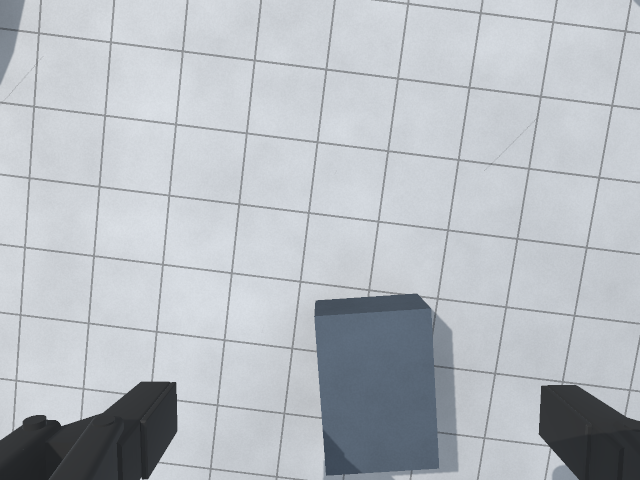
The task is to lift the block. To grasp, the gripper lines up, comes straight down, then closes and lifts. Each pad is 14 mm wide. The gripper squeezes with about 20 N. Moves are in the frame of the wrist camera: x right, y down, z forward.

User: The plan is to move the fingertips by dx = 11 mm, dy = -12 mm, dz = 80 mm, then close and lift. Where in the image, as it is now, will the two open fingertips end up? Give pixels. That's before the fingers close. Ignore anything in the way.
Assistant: (255, 318) and (482, 319)

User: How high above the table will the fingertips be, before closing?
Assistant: 18 mm

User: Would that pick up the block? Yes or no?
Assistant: Yes
